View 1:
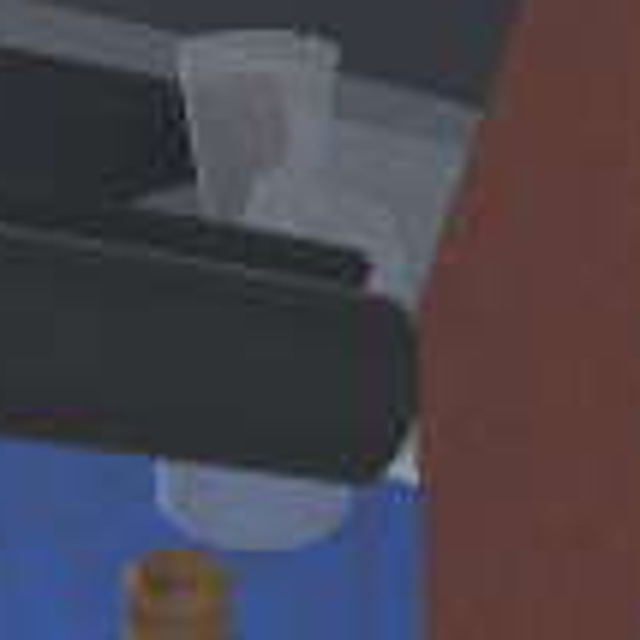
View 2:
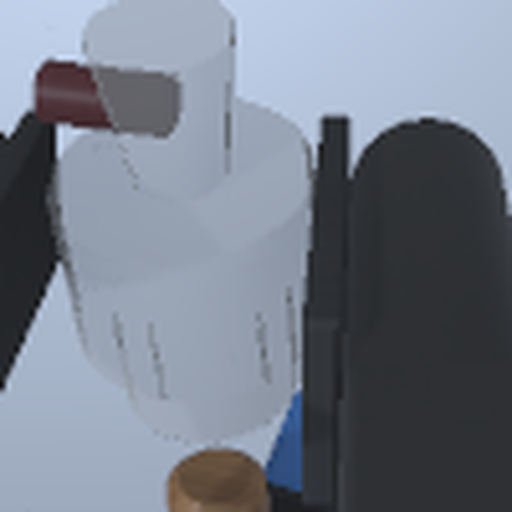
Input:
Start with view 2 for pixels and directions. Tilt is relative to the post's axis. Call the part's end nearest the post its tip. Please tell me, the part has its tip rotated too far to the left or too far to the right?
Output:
Too far to the right.
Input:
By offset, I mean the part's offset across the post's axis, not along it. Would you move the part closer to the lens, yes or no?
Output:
Yes
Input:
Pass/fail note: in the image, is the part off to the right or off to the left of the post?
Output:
Off to the right
